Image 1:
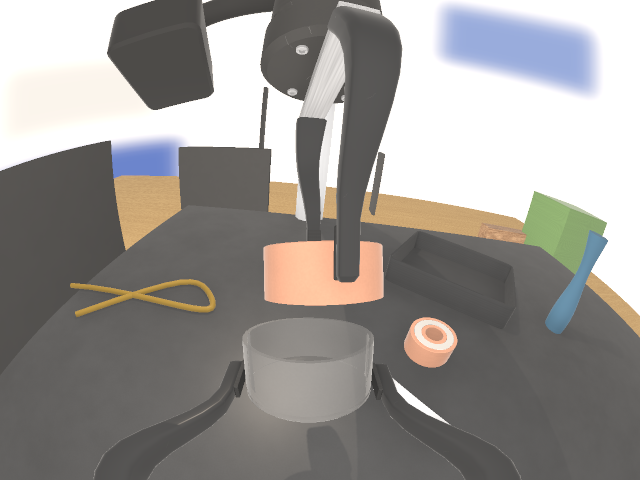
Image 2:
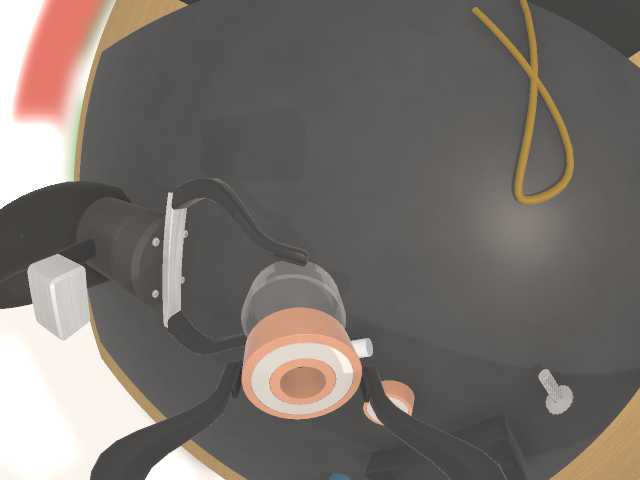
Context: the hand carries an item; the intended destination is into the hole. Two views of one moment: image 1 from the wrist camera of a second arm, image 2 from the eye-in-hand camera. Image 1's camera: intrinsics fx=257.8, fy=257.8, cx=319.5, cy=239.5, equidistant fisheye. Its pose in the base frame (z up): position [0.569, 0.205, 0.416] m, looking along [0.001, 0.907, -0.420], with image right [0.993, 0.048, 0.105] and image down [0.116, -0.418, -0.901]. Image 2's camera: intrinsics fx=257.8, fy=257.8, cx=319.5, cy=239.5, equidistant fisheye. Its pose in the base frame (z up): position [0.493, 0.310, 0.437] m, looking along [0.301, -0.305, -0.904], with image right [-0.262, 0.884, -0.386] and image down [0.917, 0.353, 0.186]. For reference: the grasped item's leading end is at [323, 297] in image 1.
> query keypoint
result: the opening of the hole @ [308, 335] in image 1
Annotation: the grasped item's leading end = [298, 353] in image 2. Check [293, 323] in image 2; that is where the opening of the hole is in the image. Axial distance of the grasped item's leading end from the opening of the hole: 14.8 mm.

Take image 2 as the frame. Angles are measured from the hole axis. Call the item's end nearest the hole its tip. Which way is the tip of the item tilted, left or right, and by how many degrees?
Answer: Left, 5 degrees
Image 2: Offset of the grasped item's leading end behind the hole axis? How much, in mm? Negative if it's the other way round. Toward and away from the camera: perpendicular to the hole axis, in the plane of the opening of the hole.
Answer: 6.8
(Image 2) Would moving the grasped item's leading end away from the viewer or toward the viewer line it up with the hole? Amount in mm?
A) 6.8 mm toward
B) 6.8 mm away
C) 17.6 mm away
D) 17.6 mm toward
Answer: A
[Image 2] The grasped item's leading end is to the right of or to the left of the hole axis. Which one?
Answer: right
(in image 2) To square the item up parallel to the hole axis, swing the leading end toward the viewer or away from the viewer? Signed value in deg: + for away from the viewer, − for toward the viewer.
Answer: 0
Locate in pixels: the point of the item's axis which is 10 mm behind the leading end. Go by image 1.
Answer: [323, 271]
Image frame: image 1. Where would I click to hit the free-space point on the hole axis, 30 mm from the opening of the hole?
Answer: [308, 259]
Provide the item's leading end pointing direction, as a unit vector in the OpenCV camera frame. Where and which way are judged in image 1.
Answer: [0.02, 0.99, -0.11]
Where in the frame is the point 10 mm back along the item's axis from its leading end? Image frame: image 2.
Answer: [300, 367]
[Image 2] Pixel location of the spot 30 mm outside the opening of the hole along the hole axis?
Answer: [292, 363]
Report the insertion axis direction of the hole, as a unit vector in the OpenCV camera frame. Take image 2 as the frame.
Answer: [-0.07, -0.22, 0.97]
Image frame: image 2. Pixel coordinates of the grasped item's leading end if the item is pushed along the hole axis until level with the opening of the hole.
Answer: [298, 335]
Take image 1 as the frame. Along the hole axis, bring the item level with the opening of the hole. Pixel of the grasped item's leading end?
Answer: [323, 332]
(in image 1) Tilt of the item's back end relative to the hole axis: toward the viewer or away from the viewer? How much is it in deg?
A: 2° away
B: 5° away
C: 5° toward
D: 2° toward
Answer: B
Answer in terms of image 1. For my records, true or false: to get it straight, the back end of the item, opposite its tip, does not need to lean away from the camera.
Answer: True
